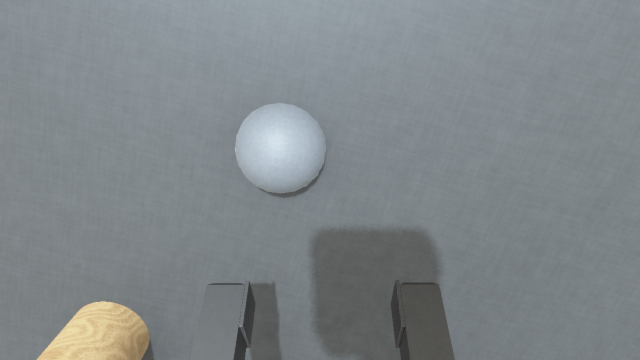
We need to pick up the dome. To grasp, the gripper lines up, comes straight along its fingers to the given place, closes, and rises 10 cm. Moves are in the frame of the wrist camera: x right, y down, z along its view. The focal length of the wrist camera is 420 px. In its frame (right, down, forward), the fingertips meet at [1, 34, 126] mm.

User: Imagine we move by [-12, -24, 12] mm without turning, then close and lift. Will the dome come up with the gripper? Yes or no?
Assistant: No

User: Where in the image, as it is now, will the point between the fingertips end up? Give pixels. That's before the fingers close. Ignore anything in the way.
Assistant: [285, 209]

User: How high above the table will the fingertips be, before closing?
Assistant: 10 mm

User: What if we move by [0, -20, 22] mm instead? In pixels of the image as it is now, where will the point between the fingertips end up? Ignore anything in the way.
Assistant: [322, 218]
